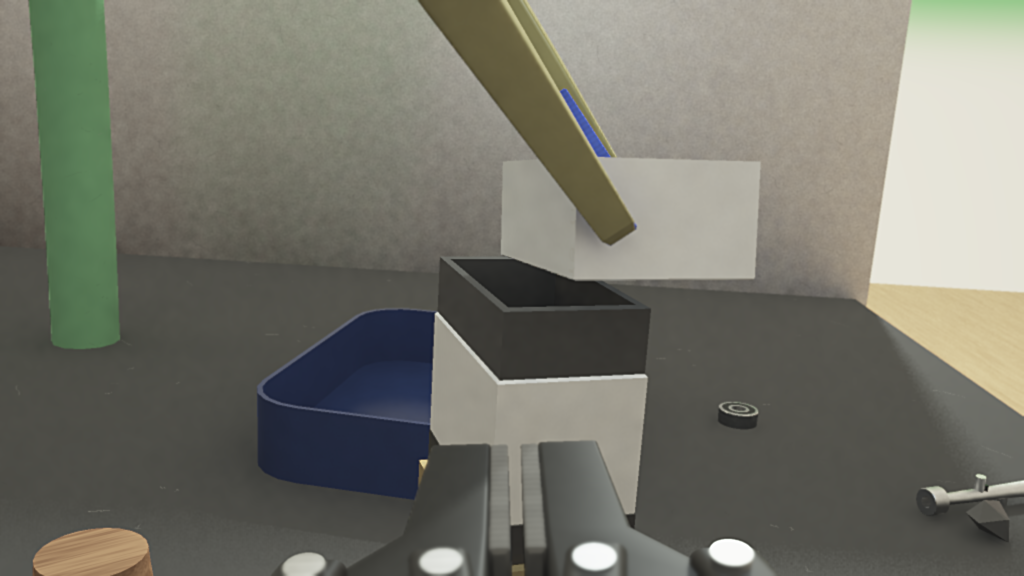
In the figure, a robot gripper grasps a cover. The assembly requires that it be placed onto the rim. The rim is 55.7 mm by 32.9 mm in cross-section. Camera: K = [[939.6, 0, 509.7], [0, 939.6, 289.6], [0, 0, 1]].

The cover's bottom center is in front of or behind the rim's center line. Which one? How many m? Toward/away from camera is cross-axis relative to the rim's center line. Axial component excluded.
0.0054 m in front

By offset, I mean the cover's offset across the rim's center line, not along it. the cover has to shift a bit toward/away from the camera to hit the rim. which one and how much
away, 5.4 mm

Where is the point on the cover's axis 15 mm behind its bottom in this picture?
[615, 199]

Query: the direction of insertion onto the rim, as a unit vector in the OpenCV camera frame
[-0.06, 0.97, 0.23]

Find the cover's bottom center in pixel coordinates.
[613, 266]

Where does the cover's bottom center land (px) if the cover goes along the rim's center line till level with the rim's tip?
[610, 290]

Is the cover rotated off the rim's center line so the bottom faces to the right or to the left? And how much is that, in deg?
2.6° right

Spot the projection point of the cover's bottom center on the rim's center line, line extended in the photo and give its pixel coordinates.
[537, 255]

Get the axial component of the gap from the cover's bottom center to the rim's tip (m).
0.0058

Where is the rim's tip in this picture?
[535, 280]

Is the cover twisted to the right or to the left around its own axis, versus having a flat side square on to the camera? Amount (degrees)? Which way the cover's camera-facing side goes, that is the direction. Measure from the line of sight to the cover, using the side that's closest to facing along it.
20.2° right

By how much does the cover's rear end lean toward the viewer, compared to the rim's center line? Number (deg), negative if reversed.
-6.4

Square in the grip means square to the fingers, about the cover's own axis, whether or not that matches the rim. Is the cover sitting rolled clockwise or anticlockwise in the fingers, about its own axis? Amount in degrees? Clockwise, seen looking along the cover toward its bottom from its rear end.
23.8° anticlockwise

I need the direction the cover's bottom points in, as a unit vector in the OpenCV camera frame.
[-0.02, 0.99, 0.11]

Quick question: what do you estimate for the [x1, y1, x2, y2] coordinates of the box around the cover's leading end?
[500, 255, 754, 280]

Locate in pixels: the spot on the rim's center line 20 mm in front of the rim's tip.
[541, 195]

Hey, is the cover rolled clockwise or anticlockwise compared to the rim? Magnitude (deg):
4.0° clockwise

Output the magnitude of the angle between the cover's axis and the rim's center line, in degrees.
6.9
